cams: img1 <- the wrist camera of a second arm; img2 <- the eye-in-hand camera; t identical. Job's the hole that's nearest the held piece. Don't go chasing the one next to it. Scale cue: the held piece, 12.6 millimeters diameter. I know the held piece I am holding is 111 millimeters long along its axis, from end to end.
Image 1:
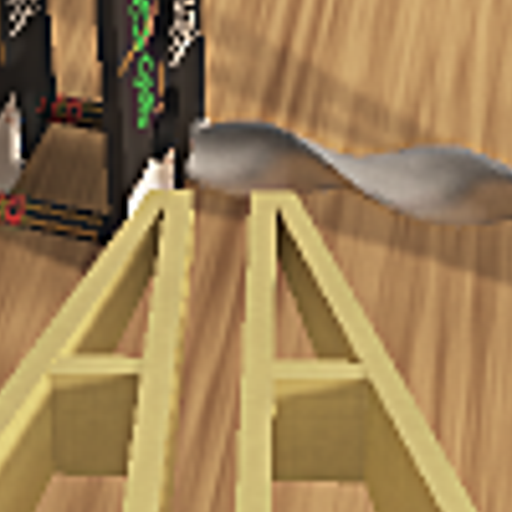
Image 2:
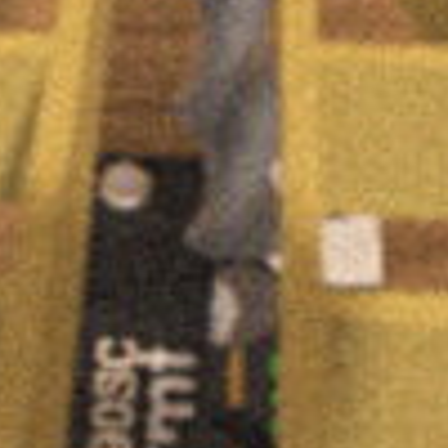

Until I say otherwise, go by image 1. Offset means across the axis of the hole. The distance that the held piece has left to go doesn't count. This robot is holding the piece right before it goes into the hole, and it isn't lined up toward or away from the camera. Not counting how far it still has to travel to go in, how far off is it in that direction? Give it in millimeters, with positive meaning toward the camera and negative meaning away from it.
-2.6 mm
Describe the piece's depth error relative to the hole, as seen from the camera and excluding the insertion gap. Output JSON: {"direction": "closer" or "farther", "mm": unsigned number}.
{"direction": "farther", "mm": 2.6}
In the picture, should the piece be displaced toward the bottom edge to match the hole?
No
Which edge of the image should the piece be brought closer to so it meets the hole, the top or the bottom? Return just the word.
top
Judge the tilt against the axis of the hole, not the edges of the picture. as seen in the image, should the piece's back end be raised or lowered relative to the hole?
it should be lowered.
